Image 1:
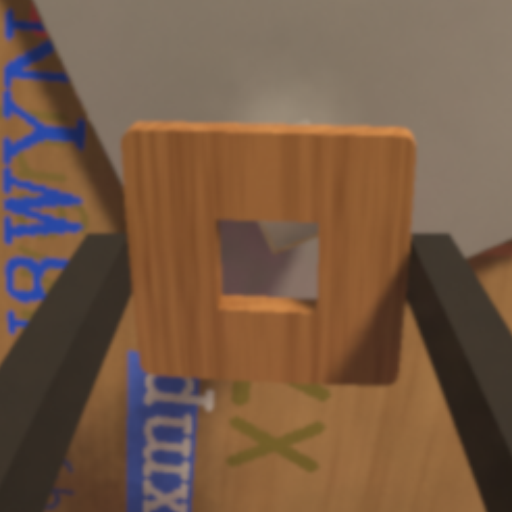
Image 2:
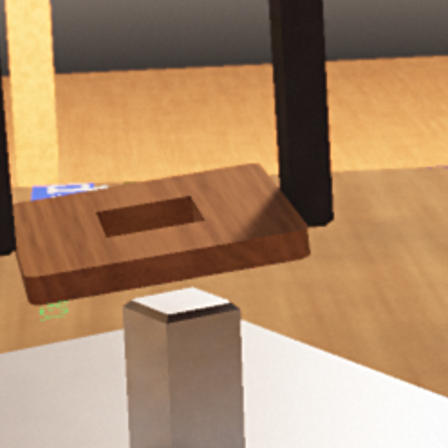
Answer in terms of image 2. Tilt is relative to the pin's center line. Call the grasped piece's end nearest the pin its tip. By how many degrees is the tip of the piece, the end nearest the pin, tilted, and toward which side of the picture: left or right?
5° to the right

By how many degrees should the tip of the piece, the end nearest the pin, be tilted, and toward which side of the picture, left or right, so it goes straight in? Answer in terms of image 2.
5° to the left

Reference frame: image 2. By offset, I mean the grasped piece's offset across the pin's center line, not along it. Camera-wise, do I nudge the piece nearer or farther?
farther

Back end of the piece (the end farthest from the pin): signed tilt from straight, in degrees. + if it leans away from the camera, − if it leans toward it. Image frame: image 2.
-3°

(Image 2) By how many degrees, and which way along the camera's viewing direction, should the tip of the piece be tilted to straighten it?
3° toward the camera

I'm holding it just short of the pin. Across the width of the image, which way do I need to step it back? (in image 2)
To the right.

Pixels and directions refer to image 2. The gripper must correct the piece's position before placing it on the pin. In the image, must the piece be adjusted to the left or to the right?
To the right

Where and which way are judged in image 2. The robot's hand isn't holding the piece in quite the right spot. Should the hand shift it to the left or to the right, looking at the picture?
It should shift it to the right.
